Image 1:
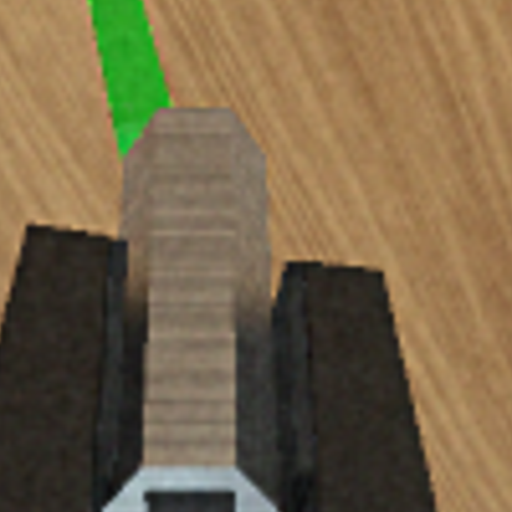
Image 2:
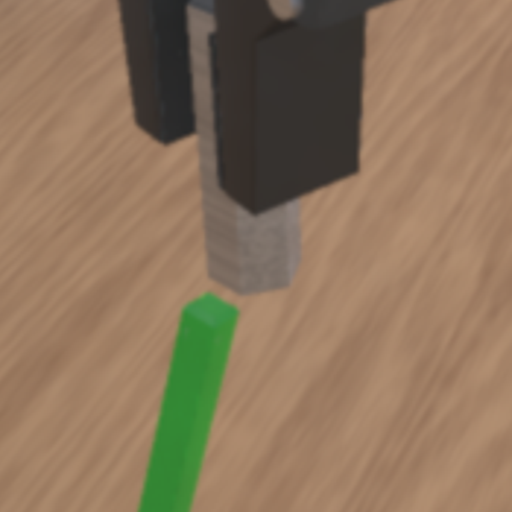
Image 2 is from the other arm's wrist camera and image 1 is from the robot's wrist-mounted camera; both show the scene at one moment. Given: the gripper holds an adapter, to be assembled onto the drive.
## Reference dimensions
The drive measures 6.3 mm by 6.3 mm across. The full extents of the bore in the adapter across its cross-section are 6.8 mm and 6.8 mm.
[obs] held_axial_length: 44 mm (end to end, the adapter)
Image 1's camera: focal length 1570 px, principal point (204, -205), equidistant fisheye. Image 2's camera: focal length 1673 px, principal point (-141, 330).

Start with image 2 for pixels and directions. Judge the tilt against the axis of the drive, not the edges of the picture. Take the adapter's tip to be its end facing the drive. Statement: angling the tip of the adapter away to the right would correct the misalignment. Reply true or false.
false
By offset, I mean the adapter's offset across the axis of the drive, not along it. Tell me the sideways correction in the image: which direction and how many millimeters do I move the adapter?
Left, 4.7 mm
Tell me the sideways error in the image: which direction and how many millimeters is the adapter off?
Right, 4.7 mm
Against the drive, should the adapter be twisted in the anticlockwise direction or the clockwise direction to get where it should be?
anticlockwise
